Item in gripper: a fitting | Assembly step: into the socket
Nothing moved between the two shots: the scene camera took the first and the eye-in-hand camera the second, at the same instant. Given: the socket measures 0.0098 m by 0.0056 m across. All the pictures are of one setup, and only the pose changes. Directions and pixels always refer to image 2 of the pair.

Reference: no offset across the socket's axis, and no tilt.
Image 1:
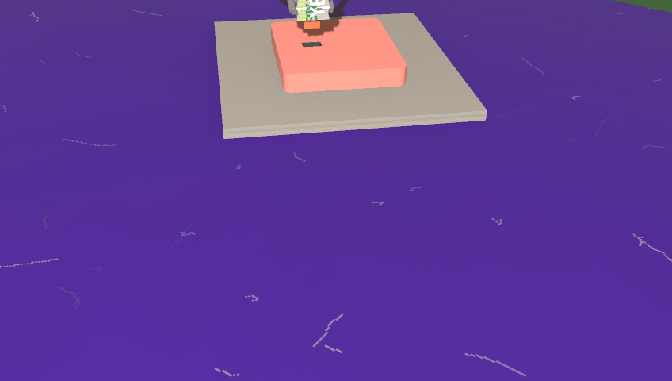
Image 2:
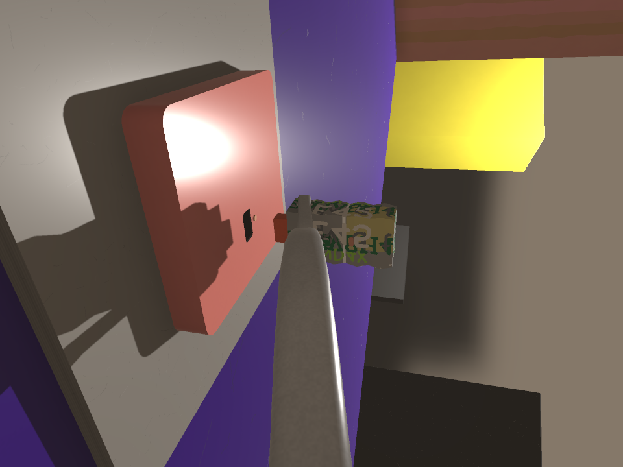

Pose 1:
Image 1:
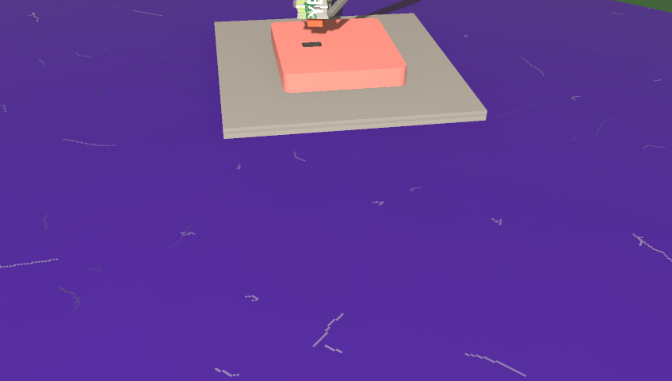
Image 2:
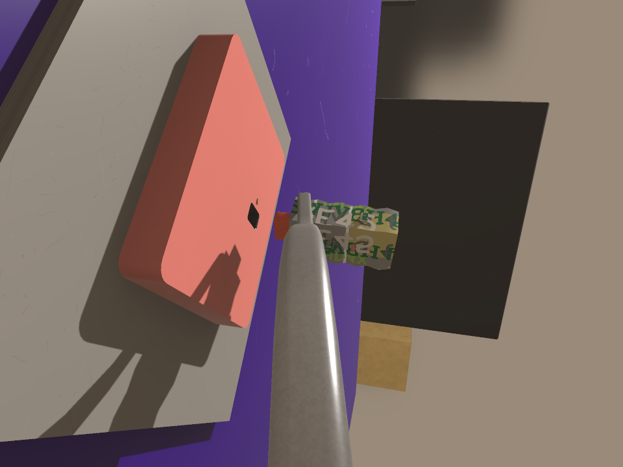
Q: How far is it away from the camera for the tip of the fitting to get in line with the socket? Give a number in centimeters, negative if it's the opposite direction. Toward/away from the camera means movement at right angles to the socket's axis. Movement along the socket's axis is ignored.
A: +0.41

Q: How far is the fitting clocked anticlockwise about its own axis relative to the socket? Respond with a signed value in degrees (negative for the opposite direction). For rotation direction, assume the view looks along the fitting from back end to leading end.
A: -22

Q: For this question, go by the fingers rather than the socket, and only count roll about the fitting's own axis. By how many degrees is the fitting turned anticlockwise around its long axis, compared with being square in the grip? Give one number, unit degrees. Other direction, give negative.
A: +17

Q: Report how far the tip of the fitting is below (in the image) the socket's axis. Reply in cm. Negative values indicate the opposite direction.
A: +0.22
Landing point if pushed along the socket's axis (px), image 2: (248, 222)

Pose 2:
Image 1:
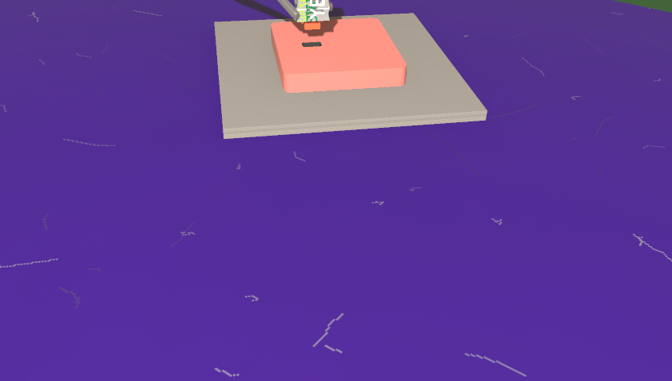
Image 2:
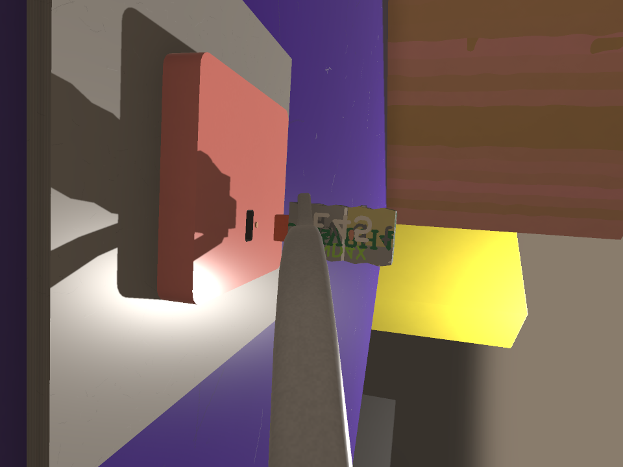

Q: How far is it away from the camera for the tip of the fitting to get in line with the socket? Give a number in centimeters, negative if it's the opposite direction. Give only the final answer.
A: -0.01

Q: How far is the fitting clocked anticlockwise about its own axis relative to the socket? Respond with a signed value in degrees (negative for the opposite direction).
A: 0

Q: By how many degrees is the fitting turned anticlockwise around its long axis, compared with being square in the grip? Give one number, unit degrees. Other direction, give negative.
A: -24

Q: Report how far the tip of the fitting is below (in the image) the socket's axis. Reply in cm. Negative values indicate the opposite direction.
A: -0.01
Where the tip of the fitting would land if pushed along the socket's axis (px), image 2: (249, 225)

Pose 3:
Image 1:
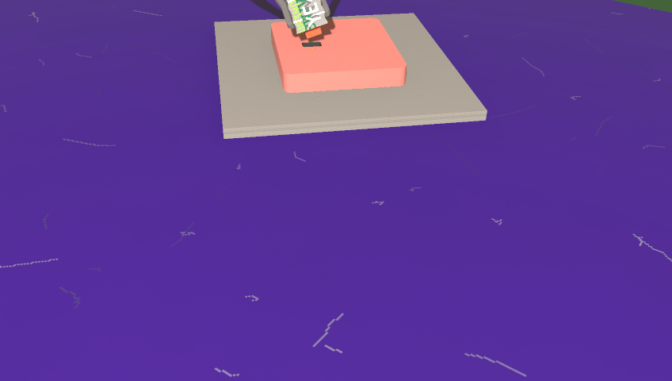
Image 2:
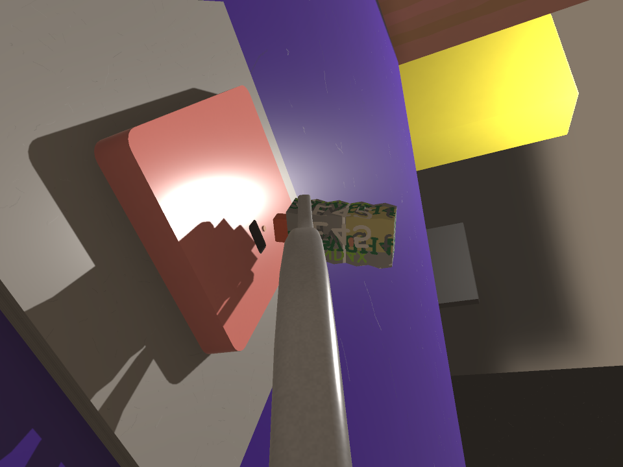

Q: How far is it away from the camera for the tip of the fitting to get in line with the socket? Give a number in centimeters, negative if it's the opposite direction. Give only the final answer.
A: -0.19

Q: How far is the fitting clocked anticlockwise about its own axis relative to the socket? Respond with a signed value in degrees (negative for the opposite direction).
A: +2

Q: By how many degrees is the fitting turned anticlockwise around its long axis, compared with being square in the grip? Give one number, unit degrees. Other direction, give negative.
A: +2

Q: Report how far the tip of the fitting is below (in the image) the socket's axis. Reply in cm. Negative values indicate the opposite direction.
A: -0.17
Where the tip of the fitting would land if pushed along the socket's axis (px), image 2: (259, 231)

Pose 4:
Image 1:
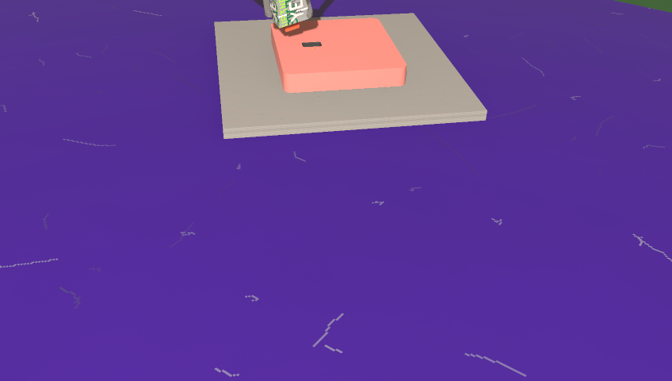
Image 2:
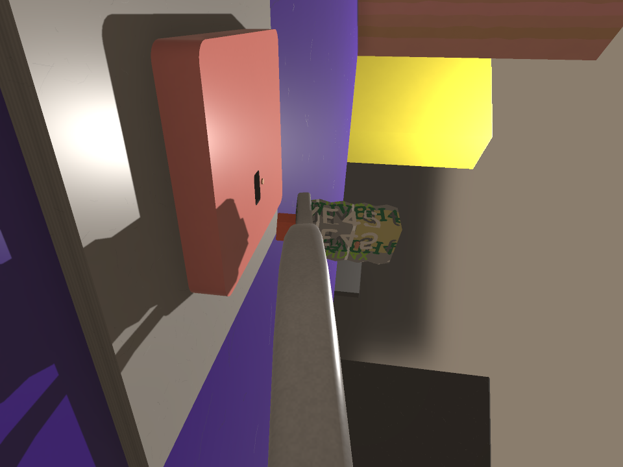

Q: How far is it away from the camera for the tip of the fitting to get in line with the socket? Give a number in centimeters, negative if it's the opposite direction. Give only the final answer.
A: +0.09

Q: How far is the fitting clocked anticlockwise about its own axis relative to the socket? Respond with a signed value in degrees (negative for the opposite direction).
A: +18

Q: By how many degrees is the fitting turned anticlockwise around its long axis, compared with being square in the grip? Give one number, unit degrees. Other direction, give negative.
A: +19

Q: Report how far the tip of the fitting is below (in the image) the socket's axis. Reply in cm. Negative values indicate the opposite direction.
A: +1.20
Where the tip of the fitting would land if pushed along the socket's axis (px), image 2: (254, 224)

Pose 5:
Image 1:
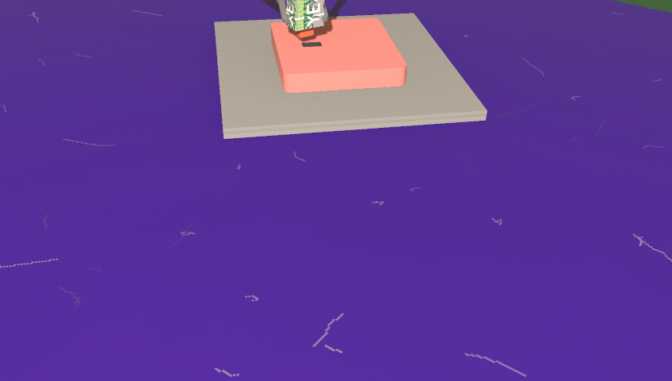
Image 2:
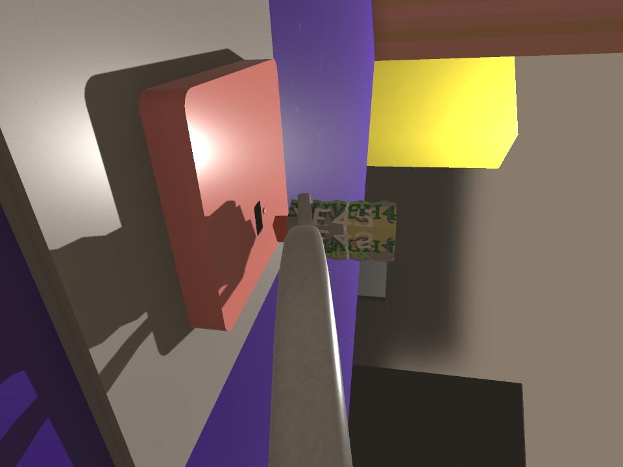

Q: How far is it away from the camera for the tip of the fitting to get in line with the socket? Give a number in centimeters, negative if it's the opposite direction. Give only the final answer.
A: -0.19

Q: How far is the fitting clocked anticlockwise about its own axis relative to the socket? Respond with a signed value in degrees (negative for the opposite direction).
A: +22

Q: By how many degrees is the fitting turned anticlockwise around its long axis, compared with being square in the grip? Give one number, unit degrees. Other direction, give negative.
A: +22

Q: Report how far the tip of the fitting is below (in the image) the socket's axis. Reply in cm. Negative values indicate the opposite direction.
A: +0.32
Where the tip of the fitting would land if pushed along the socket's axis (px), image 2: (260, 228)
